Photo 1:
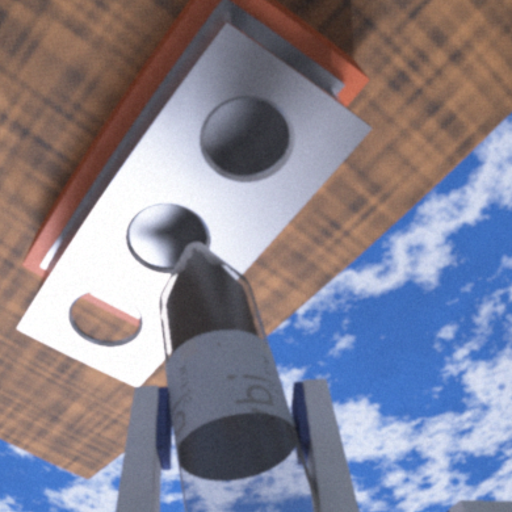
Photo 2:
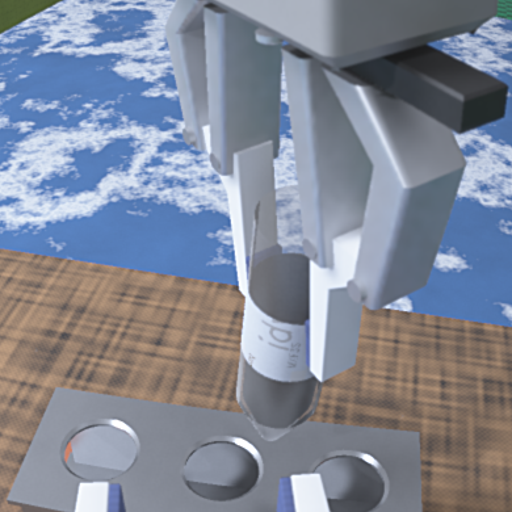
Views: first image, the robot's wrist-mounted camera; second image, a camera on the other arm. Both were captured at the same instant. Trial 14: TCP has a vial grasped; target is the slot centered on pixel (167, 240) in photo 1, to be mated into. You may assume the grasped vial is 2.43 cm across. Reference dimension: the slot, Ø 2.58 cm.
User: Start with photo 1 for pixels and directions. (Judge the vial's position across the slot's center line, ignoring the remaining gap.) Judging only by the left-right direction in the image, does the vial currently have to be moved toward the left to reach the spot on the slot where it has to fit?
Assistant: Yes
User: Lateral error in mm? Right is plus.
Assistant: 8.6 mm
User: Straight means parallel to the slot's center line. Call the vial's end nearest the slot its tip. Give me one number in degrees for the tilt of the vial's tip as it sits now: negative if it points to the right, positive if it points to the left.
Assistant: +8°
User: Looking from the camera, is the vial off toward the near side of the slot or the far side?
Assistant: Near side
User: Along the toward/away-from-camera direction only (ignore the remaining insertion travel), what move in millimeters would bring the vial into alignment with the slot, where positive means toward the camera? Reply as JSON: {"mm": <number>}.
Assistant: {"mm": -12.8}
